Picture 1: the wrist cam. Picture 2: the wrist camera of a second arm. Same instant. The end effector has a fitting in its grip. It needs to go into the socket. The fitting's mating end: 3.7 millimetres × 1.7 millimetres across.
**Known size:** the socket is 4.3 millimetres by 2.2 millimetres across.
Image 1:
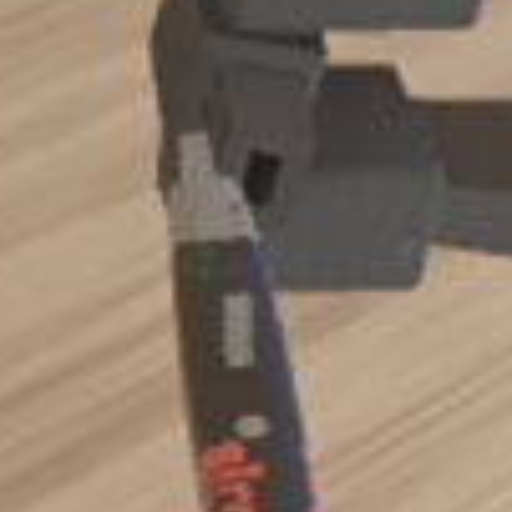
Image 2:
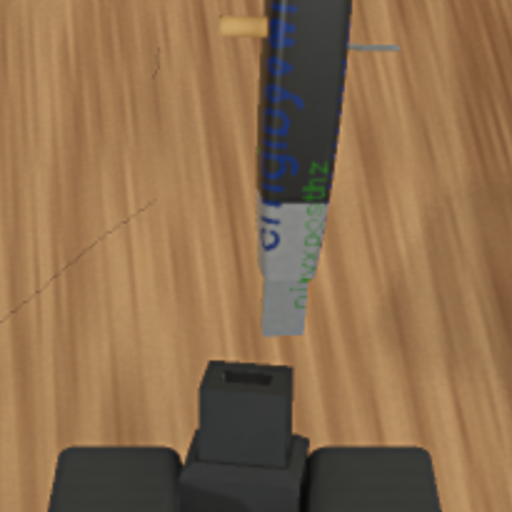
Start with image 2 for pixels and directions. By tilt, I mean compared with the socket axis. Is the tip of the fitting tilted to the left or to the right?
The tip is tilted to the left.
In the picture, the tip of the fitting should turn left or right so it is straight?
right
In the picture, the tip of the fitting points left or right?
left
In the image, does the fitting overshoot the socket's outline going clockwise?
No.
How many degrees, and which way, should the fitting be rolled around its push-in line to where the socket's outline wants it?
17° clockwise.
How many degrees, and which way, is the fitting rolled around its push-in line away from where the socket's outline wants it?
17° counterclockwise.
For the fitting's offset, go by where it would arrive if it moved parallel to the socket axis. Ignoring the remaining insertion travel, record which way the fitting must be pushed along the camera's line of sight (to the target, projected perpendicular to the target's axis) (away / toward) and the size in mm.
Toward, 4.9 mm
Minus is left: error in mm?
2.9 mm
